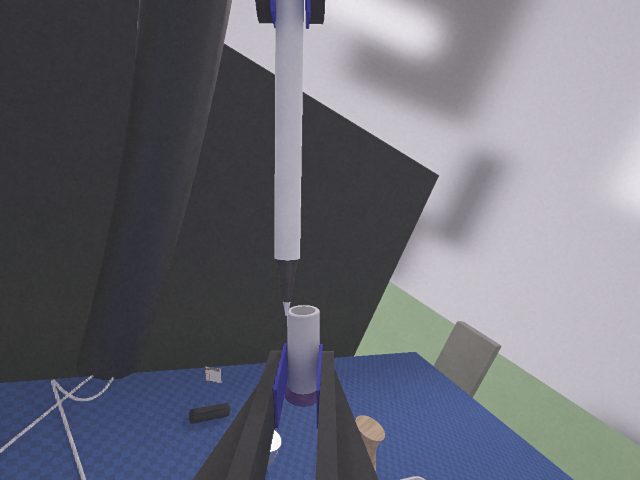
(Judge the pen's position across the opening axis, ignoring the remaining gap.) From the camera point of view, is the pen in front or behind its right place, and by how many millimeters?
In front, 5.4 mm
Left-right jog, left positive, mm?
-6.6 mm
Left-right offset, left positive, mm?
6.6 mm
